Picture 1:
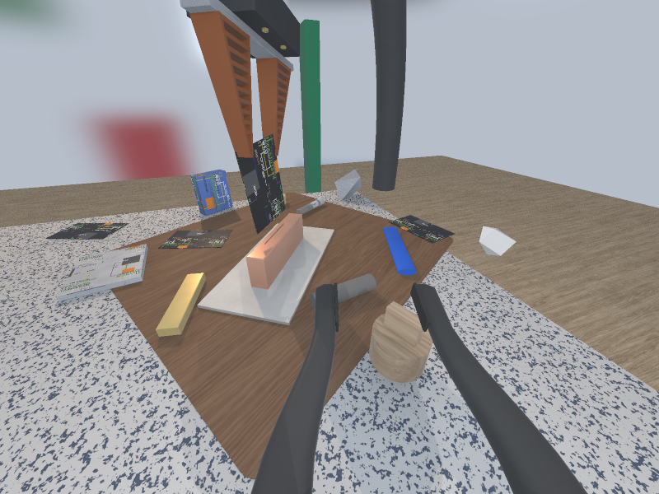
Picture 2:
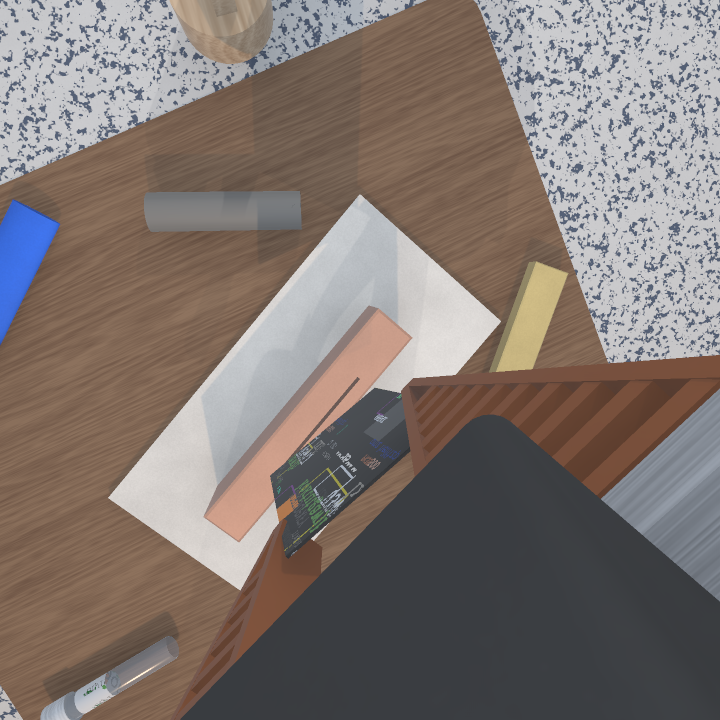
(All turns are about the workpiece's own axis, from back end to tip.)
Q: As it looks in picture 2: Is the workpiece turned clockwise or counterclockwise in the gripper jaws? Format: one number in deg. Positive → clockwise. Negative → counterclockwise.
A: 12

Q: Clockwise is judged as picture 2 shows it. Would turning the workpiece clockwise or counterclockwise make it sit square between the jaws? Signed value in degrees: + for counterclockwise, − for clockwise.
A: 12
